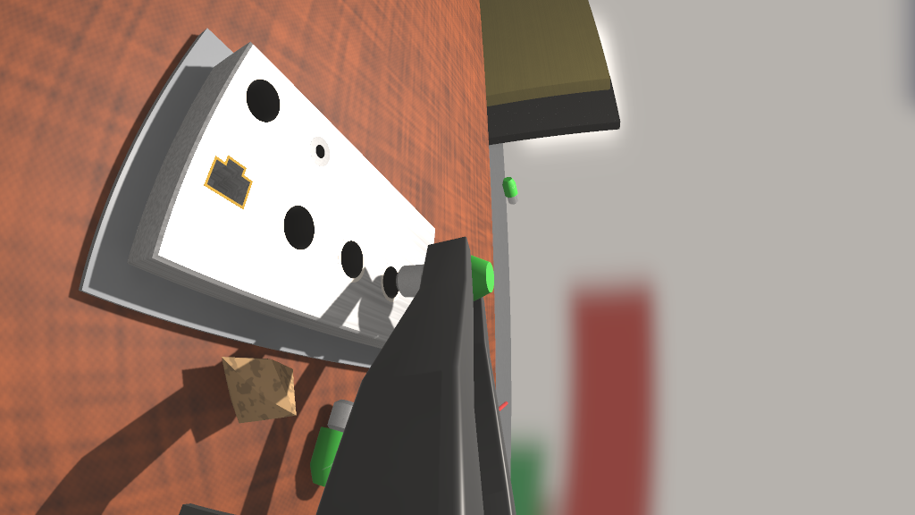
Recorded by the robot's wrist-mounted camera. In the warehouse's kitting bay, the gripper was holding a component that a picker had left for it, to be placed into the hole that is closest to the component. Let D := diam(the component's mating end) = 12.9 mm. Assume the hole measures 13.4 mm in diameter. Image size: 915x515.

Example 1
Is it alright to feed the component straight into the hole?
Yes. It's lined up and straight, so slide it straight in.
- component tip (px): (401, 281)
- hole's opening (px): (391, 282)
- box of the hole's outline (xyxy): [382, 266, 399, 298]
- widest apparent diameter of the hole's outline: 32 px
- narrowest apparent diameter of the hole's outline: 16 px
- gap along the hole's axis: 0.47 cm
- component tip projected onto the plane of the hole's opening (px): (391, 282)
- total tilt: 0°
